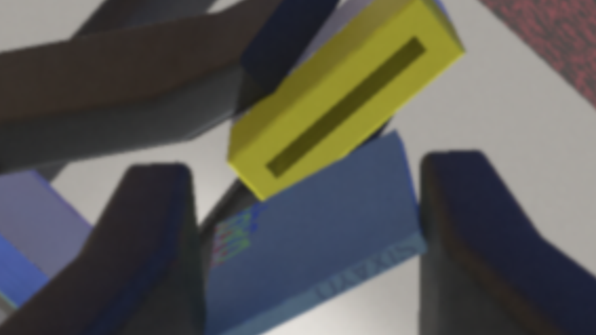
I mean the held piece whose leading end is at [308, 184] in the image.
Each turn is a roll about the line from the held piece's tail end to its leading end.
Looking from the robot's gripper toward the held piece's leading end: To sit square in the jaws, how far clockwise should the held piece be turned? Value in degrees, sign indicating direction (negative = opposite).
27
